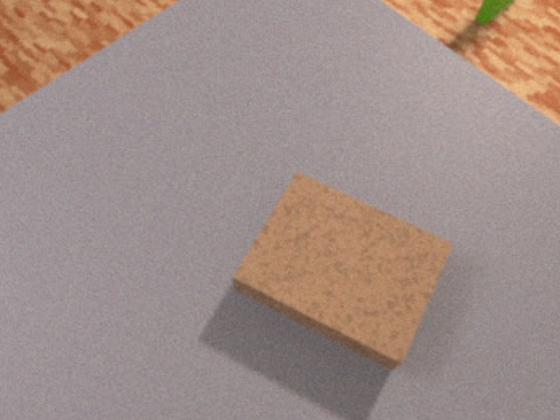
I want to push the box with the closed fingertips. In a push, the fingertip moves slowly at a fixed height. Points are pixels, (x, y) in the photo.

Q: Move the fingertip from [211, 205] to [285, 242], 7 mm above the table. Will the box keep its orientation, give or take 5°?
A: Yes.
